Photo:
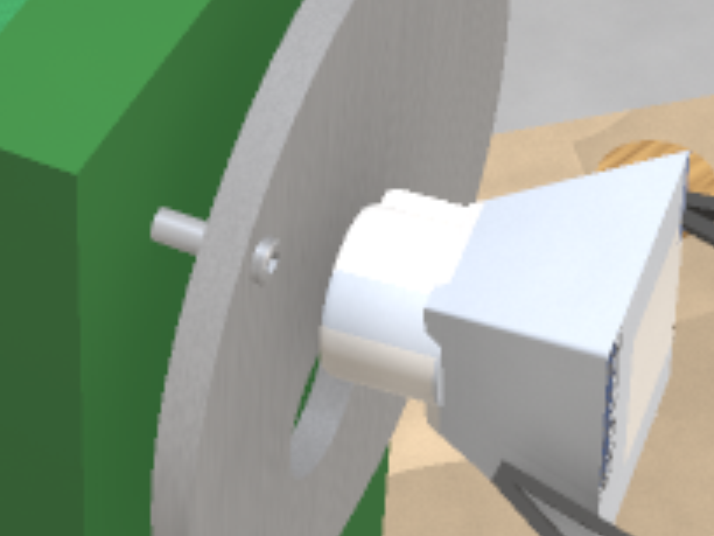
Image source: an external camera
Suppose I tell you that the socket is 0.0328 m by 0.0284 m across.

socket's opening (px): (326, 395)
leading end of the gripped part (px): (349, 288)
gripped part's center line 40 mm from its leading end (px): (598, 356)
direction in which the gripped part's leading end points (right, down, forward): [-0.94, -0.27, 0.21]
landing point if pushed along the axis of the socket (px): (328, 281)
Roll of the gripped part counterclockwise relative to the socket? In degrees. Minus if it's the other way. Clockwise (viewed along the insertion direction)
9.9
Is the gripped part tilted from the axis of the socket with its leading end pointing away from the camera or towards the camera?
towards
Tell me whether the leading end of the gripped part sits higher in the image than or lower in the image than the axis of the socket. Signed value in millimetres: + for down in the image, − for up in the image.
-17.0
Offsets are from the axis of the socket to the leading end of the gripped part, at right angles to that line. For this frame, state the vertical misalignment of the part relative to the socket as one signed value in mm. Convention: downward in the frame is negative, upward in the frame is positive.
+17.0 mm
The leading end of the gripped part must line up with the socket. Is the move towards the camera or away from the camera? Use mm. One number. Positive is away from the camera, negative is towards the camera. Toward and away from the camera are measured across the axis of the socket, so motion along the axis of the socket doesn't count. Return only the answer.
21.0
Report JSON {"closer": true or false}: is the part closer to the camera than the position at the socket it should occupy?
{"closer": true}
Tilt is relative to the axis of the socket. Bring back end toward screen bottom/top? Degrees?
Toward screen bottom, 3.6°
